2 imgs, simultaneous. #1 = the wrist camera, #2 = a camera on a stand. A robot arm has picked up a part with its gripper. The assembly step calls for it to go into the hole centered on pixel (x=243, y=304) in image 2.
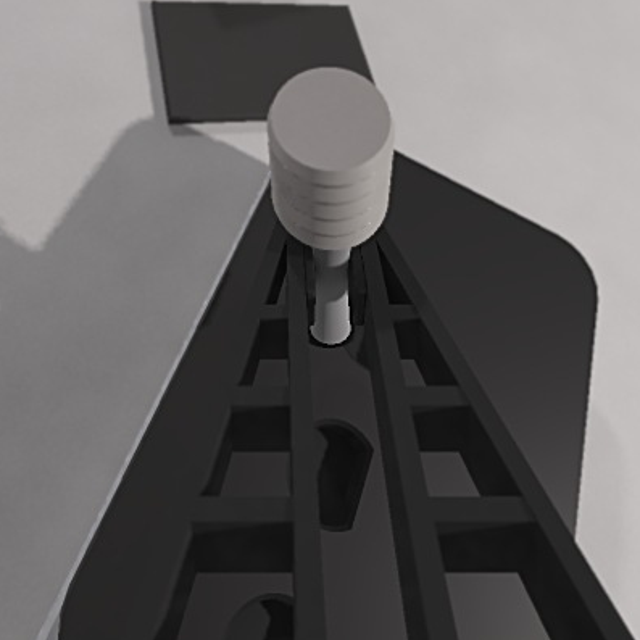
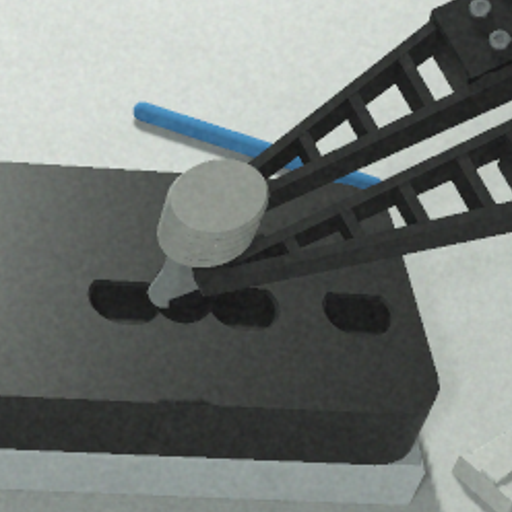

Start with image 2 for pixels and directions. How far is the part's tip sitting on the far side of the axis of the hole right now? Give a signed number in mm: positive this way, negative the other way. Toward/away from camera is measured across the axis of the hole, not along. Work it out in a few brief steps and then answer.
Image 2: tip at (183, 295), hole at (243, 304)
Image 1: tip at (327, 312), hole at (333, 472)
Let g be the gap along the axis, d the offset away from image 2's camera, and s the offset to the right in image 2
s ≈ -12.8 mm
In image 2 it looks -1.8 mm out along the axis: 0.74 g + 0.67 d + 0.02 s = -1.8
In image 1 it looks -22.7 mm across the axis (down is positive): 0.85 d + 0.53 s = -22.7
Solving: g = 14.9 mm, d = -18.7 mm
=> -18.7

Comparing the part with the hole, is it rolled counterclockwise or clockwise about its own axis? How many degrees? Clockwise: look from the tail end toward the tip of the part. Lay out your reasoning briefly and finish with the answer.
Across its tip, its midline runs from (156, 305) to (210, 285)
Matched to the hole, that would run from (153, 295) to (213, 295)
So it's rolled about 22° counterclockwise
=> 22° counterclockwise

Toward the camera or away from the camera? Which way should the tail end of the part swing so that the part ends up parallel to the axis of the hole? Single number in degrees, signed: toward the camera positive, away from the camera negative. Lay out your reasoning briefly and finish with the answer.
Tip at (183, 295)
30 mm back along its center line: (205, 231)
If it were straight, that would be at (215, 185)
The difference has a component of 37.8 px toward the camera
At about 3.31 px/mm, that's 37.8 / 3.31 = 11.4 mm
Its tail end leans asin(11.4 / 30) = 22° that way, so its tip points away from the camera
=> -22

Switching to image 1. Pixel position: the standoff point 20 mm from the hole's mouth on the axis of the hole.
(380, 458)

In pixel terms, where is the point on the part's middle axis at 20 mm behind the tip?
(328, 240)

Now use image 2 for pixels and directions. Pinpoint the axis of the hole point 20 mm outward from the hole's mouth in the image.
(265, 238)

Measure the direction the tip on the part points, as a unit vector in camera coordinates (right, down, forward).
[-0.03, 0.30, 0.95]

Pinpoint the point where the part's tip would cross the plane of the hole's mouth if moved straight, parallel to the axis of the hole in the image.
(169, 343)

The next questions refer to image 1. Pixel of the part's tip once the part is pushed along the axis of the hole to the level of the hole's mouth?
(301, 336)
